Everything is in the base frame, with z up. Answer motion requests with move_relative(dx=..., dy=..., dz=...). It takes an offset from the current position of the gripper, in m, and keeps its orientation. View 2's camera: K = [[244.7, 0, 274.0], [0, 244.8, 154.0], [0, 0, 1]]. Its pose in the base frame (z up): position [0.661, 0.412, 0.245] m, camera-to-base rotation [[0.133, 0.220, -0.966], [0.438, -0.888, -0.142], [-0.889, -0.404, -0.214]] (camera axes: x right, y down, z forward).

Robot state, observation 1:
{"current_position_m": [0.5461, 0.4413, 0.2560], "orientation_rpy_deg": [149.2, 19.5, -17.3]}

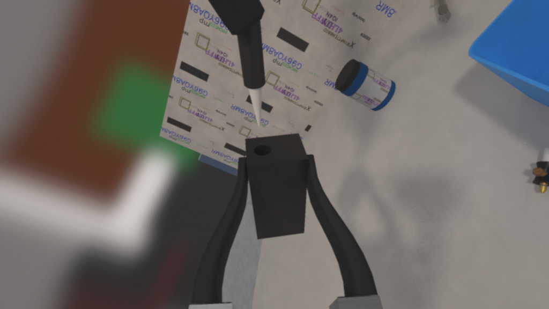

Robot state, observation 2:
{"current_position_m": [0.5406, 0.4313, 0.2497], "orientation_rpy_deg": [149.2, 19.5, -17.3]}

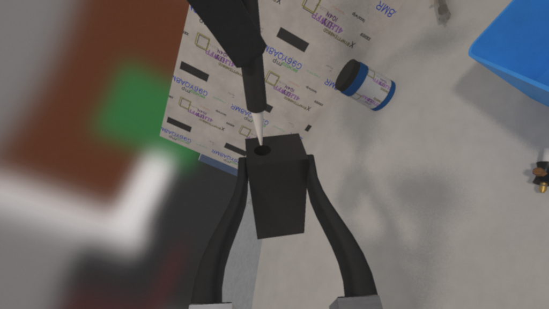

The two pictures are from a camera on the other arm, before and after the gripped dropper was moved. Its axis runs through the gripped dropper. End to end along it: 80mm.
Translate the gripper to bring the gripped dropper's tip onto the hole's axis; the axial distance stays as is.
move_relative(dx=-0.0001, dy=0.0003, dz=-0.0004)
